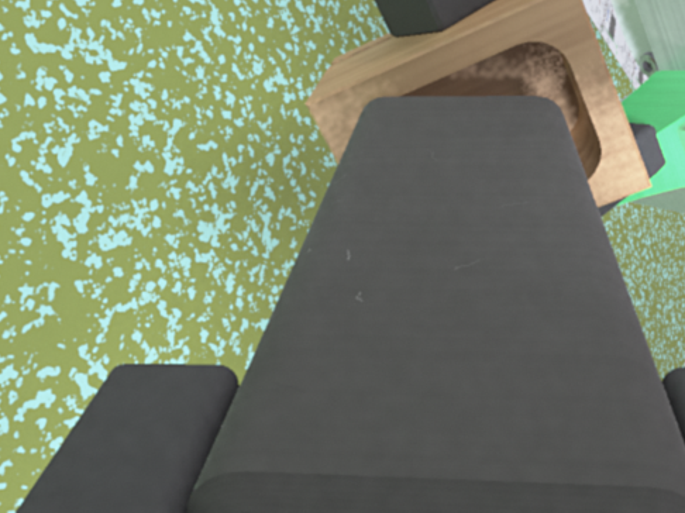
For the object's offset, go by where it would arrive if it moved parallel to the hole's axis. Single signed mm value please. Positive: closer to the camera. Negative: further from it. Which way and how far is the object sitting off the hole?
-1
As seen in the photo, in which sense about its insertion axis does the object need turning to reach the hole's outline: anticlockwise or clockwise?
anticlockwise
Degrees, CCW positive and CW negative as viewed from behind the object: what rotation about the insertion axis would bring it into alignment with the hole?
24°
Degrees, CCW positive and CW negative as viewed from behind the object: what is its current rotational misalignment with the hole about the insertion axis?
-24°
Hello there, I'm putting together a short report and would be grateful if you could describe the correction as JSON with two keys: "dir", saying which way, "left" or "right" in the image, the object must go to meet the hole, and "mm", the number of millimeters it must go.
{"dir": "right", "mm": 2}
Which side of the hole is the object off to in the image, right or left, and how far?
Left, 2 mm
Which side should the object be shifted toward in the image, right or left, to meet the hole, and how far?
Right, 2 mm
